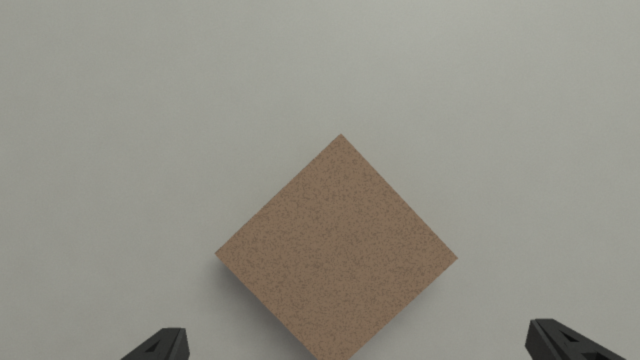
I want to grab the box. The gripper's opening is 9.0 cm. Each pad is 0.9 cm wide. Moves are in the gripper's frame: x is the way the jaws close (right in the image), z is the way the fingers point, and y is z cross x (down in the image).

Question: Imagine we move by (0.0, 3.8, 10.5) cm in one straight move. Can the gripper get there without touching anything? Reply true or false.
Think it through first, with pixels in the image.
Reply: Path of the gripper's tip: (358, 336) to (337, 246)
Height above the table: 16.8 cm to 5.6 cm
Nothing is in the way.
Answer: true

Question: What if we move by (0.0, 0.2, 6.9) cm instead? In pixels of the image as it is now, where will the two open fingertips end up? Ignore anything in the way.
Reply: (232, 221) and (450, 216)

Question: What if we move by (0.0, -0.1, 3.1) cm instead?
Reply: (212, 268) and (485, 262)

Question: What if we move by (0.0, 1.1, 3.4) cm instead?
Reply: (218, 293) and (477, 287)
